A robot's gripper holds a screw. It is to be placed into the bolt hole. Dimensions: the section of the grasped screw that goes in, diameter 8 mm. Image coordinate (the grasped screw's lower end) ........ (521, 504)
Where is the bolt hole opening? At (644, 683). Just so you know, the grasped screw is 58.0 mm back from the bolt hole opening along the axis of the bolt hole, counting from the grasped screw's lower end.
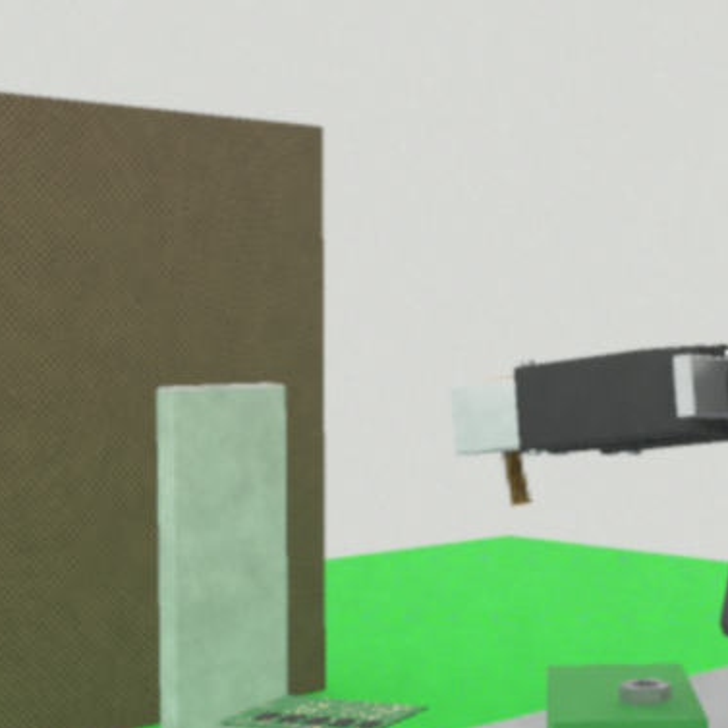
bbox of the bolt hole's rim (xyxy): [631, 680, 658, 686]
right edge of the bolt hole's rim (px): (658, 683)
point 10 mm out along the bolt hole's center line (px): (645, 653)
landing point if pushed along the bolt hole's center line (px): (520, 674)

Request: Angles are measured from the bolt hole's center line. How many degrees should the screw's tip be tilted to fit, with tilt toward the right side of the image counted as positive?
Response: -11°

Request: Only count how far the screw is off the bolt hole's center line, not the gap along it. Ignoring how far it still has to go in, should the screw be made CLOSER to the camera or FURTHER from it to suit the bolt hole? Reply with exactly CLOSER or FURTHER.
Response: CLOSER

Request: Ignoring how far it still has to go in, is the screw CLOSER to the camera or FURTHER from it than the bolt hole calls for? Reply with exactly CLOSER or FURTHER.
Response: FURTHER

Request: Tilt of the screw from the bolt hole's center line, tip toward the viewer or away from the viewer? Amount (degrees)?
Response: toward, 2°

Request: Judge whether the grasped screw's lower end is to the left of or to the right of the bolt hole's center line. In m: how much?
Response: left, 0.0415 m

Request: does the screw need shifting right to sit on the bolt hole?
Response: yes
